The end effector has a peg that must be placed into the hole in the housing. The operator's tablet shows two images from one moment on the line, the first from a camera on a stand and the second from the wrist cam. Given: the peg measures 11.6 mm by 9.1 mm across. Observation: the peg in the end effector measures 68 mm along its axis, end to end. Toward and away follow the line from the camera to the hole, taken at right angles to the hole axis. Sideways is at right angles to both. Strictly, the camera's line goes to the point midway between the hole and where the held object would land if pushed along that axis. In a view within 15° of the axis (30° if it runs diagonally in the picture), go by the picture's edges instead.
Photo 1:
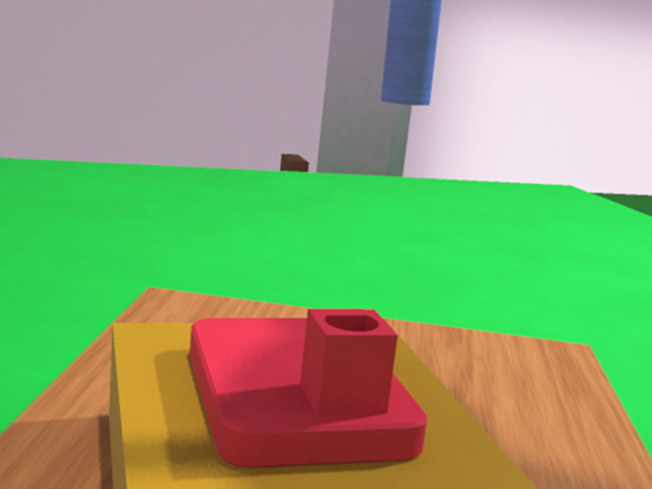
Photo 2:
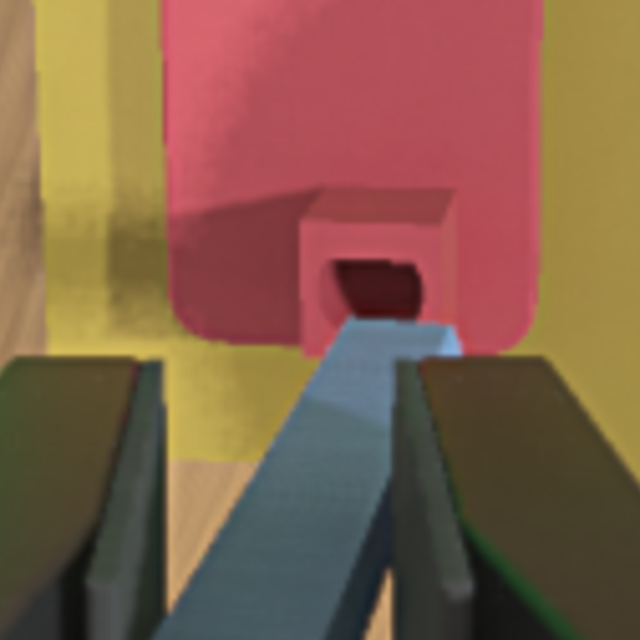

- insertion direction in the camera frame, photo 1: [-0.10, 0.96, 0.27]
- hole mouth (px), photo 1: [351, 321]

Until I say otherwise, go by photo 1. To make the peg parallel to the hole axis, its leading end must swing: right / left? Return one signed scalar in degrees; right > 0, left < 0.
-1
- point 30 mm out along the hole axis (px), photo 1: [366, 198]
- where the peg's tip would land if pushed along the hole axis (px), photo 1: [378, 308]

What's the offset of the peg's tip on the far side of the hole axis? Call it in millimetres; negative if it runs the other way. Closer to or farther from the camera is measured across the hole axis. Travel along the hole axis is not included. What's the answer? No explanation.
11.9
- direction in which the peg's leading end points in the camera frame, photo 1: [-0.08, 0.96, 0.26]
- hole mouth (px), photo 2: [370, 292]
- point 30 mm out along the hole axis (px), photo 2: [330, 370]

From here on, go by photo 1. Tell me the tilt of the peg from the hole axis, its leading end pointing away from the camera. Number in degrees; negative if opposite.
0
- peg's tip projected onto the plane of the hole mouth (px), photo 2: [451, 223]
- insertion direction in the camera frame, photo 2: [0.19, -0.17, 0.97]
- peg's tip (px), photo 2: [398, 356]
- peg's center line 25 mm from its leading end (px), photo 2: [353, 450]
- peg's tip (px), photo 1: [405, 102]
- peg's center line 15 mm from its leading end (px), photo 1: [412, 36]
